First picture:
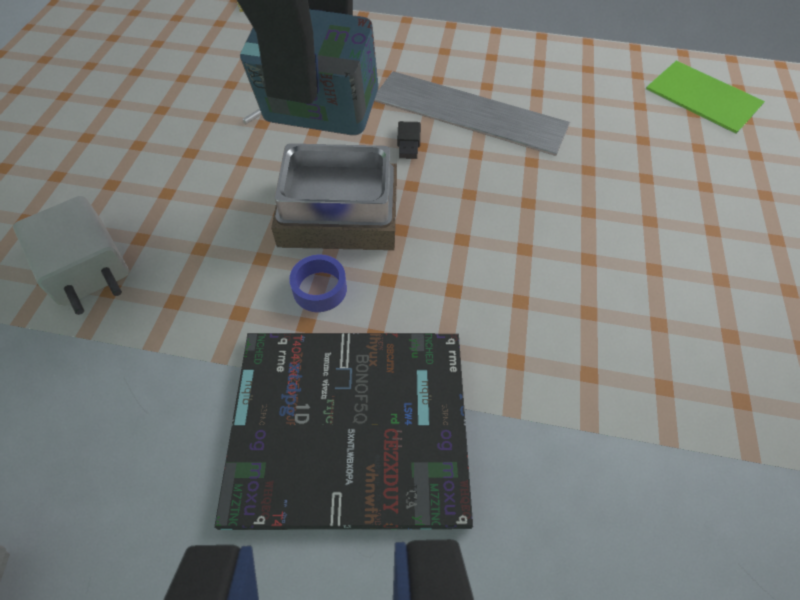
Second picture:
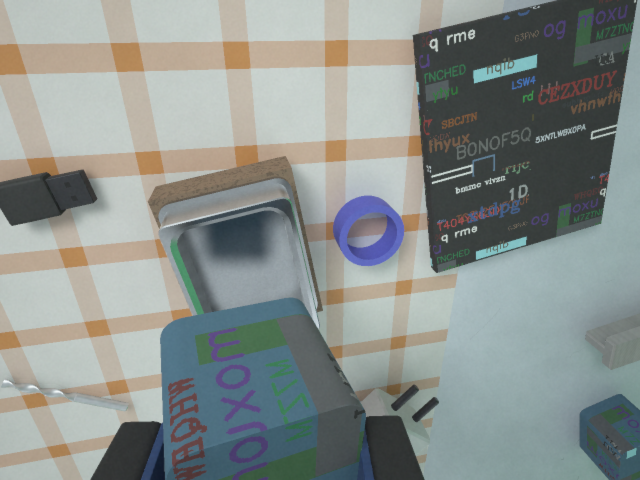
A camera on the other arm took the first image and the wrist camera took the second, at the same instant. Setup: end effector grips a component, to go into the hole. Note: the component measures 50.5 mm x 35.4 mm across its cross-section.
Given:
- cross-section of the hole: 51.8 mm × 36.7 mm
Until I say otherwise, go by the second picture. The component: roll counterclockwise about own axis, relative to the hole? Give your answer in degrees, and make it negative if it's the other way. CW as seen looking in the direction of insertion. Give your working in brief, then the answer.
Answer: Across its leading end, its midline runs from [171, 401] to [304, 367]
Matched to the hole, that would run from [175, 411] to [303, 357]
So it's rolled about 12° clockwise
=> -12

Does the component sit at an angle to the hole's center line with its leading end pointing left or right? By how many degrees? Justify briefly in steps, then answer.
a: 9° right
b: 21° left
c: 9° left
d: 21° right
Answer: Leading end at [241, 383]
20 mm back along its center line: [259, 448]
If it were straight, that would be at [244, 451]
The difference has a component of 14.7 px right
At about 4.57 px/mm, that's 14.7 / 4.57 = 3.2 mm
Its tail end leans asin(3.2 / 20) = 9° that way, so its leading end points left
=> c

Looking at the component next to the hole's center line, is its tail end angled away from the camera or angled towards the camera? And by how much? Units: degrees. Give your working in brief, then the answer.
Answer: Leading end at [241, 383]
20 mm back along its center line: [259, 448]
If it were straight, that would be at [244, 451]
The difference has a component of 0.9 px away from the camera
At about 2.95 px/mm, that's 0.9 / 2.95 = 0.3 mm
Its tail end leans asin(0.3 / 20) = 1° that way, so its leading end points towards the camera
=> away, 1°

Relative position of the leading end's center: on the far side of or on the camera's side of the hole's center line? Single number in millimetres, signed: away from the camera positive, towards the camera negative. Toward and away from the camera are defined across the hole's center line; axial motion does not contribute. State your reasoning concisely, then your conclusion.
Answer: The second picture: leading end at [241, 383], hole at [247, 285]
The first picture: leading end at [321, 100], hole at [334, 172]
Let g be the gap along the axis, d the offset away from the second picture's camera, and s the offset to the right in the second picture
s ≈ -3.6 mm
In the second picture it looks 25.7 mm out along the axis: 0.54 g + 0.84 d + 0.02 s = 25.7
In the first picture it looks -2.2 mm across the axis (right is positive): -0.93 d - 0.38 s = -2.2
Solving: g = 41.8 mm, d = 3.8 mm
=> 3.8
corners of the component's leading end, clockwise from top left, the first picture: [282, 66], [380, 81], [362, 137], [259, 120]
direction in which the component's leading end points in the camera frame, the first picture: [0.04, 0.40, 0.91]
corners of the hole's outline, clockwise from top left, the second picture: [171, 236], [281, 208], [310, 326], [218, 352]
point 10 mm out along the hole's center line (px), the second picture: [249, 302]
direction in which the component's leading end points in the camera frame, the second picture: [-0.36, -0.43, 0.83]
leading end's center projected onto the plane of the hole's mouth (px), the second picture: [238, 295]
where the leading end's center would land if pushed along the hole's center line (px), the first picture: [329, 166]
